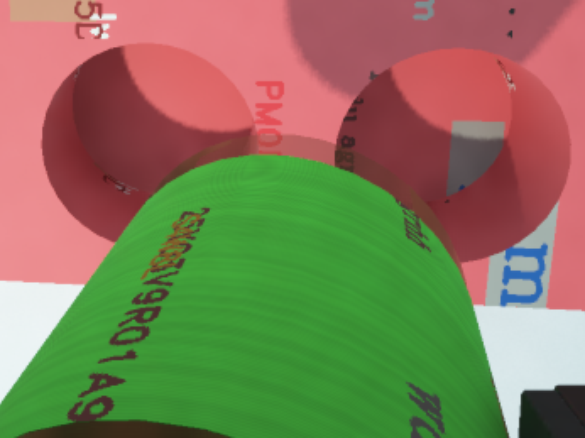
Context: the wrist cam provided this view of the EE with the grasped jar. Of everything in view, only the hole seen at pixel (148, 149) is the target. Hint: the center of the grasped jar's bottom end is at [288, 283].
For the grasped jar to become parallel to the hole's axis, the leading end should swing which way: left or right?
left

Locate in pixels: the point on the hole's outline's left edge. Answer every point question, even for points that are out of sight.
[41, 138]

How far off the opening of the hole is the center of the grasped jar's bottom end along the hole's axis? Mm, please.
41.7 mm

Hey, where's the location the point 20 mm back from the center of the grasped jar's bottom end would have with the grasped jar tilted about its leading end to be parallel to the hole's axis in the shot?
[307, 406]

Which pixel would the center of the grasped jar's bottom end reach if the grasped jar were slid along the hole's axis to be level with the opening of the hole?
[268, 155]

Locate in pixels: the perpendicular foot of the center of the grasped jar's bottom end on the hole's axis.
[108, 272]
